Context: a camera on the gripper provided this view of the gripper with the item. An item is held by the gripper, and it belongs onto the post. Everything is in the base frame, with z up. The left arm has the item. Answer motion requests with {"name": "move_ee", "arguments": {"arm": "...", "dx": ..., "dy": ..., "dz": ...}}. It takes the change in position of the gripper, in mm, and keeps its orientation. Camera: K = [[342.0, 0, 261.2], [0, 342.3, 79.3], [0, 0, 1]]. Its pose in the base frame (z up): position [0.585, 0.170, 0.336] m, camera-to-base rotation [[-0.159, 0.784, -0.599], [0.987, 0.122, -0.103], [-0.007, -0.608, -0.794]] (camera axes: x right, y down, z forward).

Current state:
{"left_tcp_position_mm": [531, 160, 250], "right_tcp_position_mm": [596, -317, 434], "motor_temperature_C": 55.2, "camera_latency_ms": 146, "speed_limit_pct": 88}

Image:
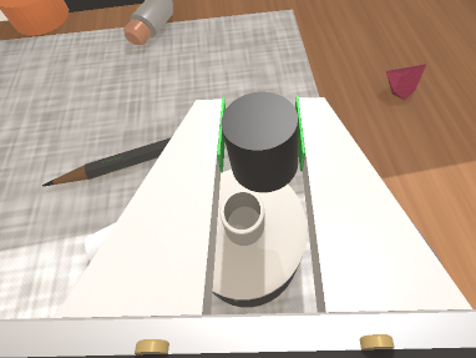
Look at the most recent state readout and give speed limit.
88%
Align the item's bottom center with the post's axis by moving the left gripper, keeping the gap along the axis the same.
{"name": "move_ee", "arguments": {"arm": "left", "dx": 6, "dy": -7, "dz": 0}}
